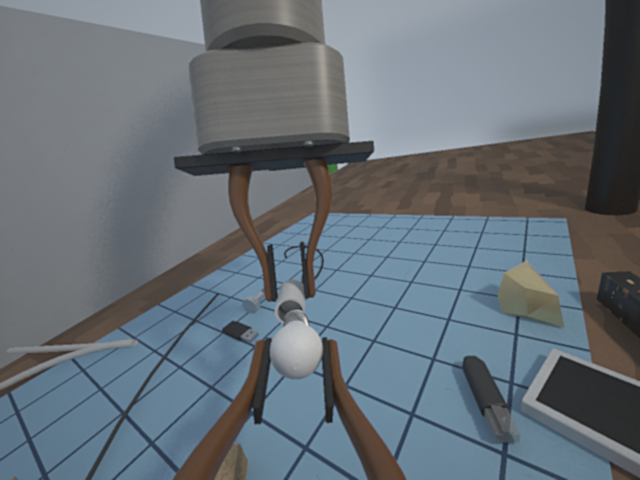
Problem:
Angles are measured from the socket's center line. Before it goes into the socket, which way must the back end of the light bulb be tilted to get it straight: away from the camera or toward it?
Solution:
The back end must be tilted 3.0° away from the camera.
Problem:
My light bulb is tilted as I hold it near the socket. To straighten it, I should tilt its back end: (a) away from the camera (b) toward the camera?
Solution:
a
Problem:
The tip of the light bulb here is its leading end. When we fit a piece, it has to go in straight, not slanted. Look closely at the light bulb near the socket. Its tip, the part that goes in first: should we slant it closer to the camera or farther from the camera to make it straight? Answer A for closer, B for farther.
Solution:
A
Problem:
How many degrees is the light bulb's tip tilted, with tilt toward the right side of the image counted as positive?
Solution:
-2.4°
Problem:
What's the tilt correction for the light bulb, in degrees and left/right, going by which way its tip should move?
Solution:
2.4° right
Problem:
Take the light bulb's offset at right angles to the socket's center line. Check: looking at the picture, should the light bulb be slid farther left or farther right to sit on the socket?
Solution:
Farther left
